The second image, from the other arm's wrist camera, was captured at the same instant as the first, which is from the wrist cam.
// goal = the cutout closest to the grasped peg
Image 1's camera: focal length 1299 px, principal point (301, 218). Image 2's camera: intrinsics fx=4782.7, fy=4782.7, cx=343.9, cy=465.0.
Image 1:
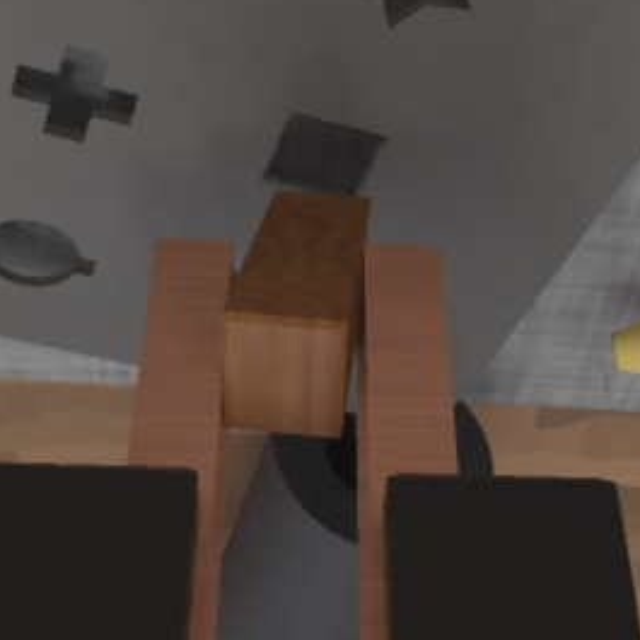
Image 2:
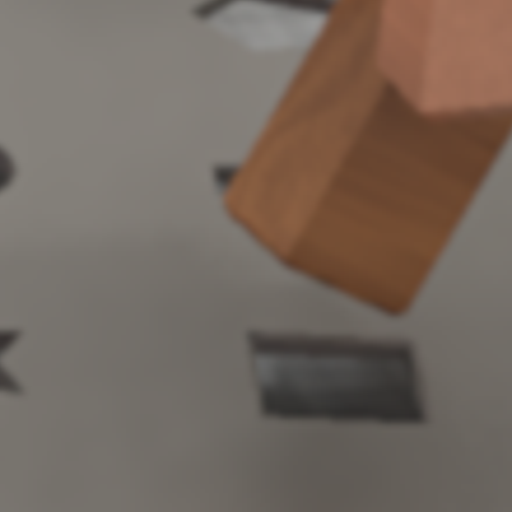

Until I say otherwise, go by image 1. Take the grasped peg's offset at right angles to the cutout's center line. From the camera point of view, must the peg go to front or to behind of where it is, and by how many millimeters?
To front, 3.1 mm
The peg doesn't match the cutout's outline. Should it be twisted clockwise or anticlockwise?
clockwise
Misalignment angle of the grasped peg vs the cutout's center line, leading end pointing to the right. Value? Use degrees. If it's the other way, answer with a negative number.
+5
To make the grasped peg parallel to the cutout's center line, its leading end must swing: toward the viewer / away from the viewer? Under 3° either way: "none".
toward
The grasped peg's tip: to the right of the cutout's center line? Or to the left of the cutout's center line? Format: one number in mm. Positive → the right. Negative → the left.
-0.2
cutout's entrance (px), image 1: (323, 160)
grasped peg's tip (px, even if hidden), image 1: (321, 237)
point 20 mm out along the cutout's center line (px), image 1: (322, 298)
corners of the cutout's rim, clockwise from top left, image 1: (293, 114), (386, 139), (352, 204), (262, 181)
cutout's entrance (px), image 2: (338, 377)
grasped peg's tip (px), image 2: (308, 265)
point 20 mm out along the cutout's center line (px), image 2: (370, 111)
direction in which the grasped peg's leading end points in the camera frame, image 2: [-0.50, 0.85, 0.17]
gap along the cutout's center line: 8.9 mm
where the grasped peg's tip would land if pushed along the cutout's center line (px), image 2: (295, 381)
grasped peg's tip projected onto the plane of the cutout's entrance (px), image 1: (321, 180)
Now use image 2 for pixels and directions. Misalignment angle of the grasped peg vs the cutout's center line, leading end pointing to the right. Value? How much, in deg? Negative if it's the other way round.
-23
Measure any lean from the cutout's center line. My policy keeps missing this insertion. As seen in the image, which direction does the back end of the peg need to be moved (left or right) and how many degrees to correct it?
Left, 23 degrees
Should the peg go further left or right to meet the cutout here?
right
